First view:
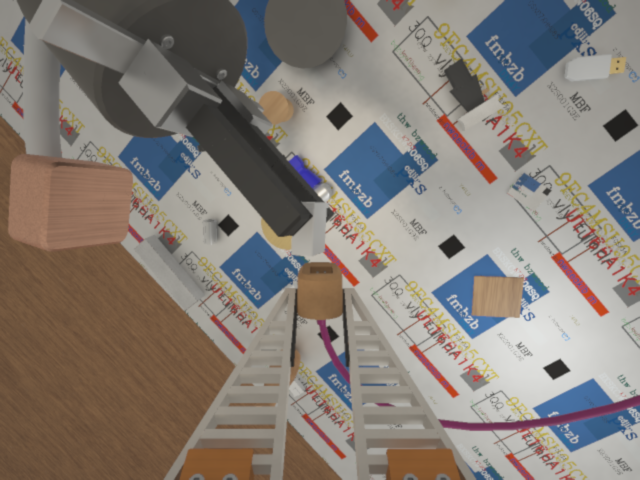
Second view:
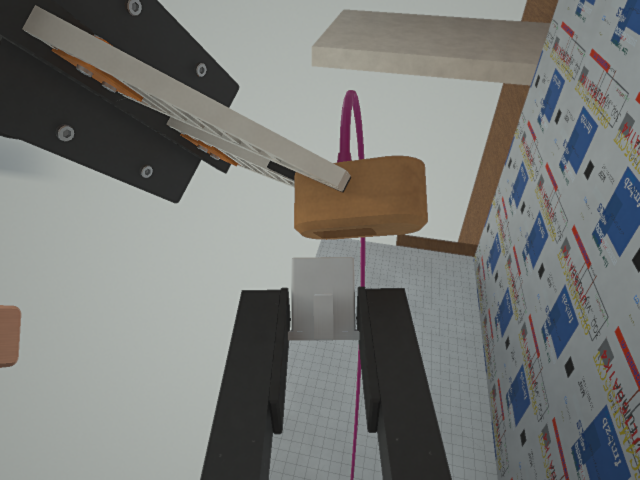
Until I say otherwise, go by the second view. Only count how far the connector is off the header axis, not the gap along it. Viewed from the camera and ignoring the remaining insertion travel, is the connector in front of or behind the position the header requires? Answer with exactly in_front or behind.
in_front
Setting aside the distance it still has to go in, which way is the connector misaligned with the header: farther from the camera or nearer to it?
Nearer
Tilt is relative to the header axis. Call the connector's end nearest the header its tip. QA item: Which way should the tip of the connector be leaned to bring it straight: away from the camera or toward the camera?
The tip should be leaned 3° away from the camera.
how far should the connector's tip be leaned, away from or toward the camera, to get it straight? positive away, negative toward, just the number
+3°
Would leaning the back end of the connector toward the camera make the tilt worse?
No
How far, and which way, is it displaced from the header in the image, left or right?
5.8 mm left
